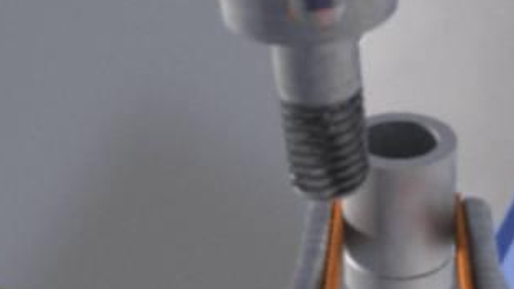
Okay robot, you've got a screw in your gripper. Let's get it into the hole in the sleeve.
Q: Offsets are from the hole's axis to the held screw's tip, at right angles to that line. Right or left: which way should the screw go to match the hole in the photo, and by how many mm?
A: Right, 8.9 mm
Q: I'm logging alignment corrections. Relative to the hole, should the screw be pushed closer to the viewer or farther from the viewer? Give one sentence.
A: It should be pushed farther from the viewer.
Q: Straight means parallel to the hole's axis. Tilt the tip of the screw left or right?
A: Left
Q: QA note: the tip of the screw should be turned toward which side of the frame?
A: Left
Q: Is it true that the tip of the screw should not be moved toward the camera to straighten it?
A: No
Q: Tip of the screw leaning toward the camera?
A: No
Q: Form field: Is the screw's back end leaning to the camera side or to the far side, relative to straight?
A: The back end leans 4.5° to the camera side.
